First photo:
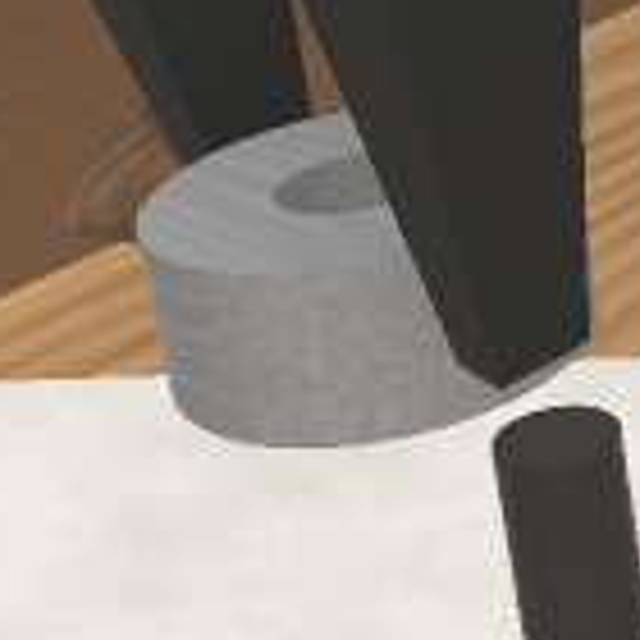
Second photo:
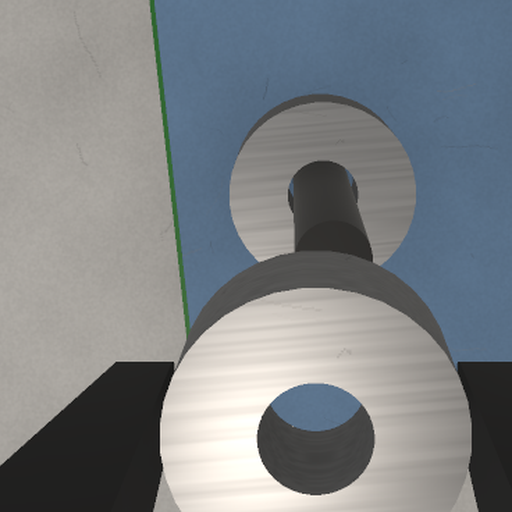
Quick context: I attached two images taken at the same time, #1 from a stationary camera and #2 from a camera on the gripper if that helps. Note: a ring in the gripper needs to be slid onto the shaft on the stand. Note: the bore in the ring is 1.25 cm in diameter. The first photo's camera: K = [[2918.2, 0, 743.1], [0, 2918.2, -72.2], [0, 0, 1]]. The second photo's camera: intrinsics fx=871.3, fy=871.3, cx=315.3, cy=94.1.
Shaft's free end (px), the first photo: [556, 436]
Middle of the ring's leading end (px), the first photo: [386, 348]
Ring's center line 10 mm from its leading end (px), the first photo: [364, 229]
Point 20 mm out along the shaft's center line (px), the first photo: [519, 207]
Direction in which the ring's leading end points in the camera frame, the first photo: [0.14, 0.95, 0.29]
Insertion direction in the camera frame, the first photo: [0.12, 0.94, 0.31]
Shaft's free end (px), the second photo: [333, 258]
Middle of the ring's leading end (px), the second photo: [315, 382]
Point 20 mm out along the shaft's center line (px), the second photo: [342, 312]
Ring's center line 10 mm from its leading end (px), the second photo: [315, 421]
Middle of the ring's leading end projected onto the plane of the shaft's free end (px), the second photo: [313, 344]
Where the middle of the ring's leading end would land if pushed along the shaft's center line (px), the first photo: [410, 481]

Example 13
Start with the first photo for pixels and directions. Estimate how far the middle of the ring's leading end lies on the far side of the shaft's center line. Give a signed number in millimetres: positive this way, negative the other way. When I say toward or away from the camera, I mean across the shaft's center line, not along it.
-2.9

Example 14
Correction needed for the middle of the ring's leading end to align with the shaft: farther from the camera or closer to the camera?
Farther

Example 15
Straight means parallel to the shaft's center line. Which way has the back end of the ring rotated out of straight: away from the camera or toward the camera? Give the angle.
Away from the camera, 2°
